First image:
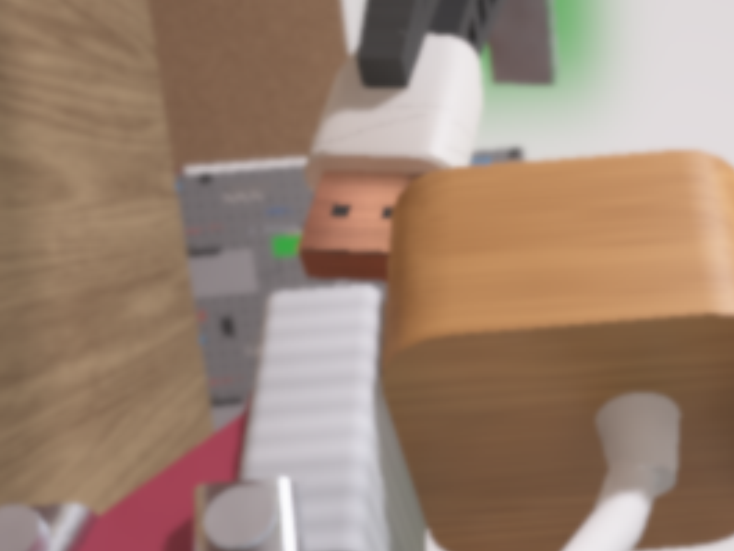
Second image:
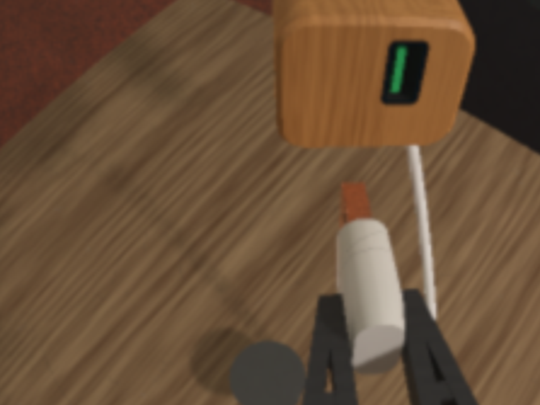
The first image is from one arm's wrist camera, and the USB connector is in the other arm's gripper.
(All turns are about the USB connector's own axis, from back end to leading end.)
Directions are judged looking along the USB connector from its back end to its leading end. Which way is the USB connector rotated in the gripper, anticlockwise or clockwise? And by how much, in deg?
0°
